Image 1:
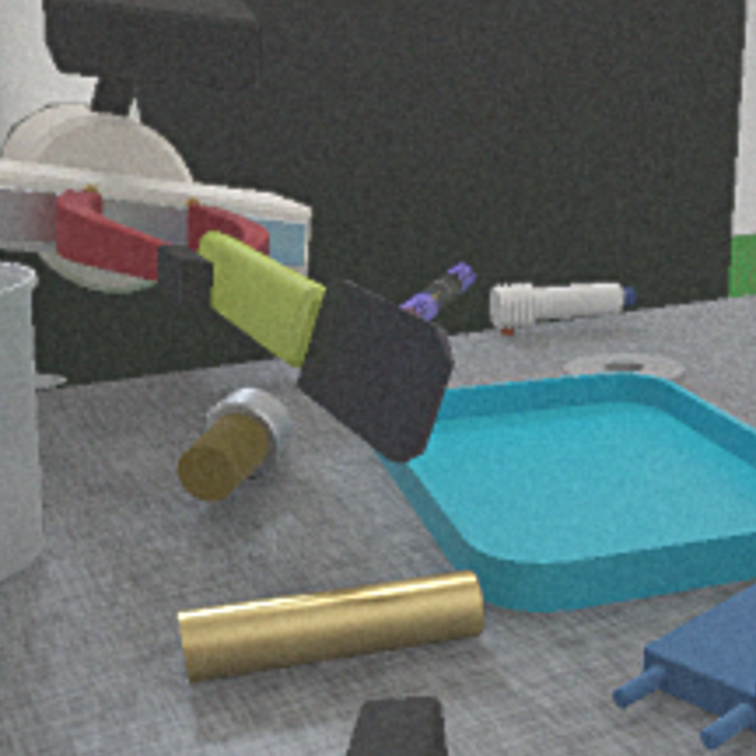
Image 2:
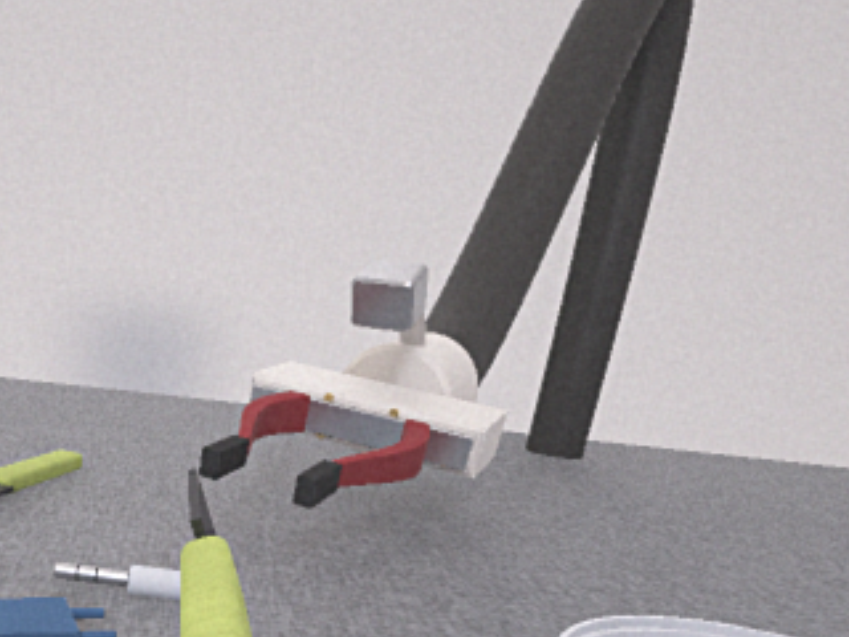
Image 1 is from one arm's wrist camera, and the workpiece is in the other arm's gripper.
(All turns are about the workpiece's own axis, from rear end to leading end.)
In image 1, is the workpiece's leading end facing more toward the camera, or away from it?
toward
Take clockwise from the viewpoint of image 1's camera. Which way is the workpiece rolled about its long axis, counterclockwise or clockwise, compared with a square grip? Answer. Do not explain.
clockwise
